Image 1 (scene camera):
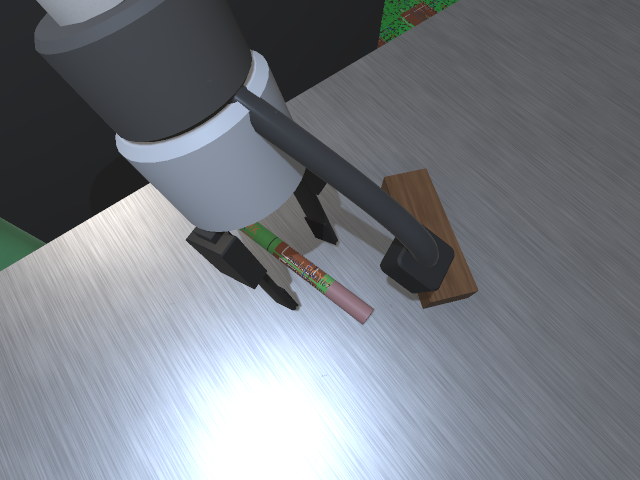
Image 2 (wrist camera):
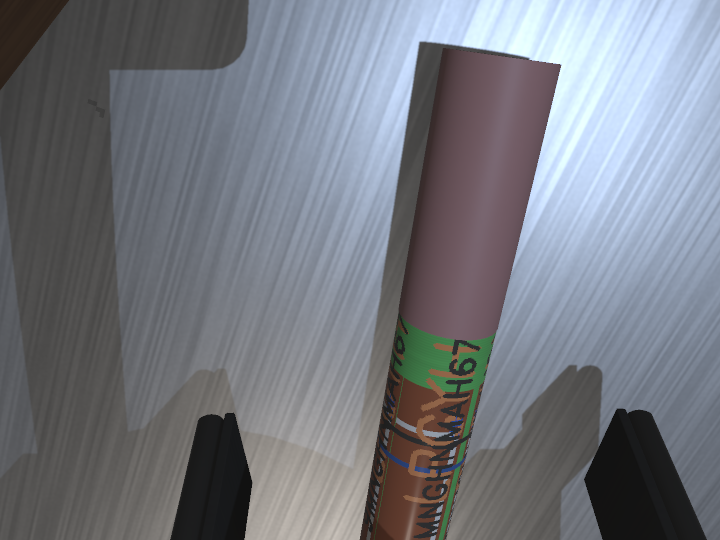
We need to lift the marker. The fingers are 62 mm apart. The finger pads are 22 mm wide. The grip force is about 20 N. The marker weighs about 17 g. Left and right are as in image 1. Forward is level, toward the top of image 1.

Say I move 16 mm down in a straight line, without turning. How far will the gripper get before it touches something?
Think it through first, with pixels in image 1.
Path of the gripper's tip: (307, 269) to (308, 275)
Height above the table: 9 mm to -6 mm
After 7 mm, a finger hits the table at (316, 239).
Answer: About 7 mm
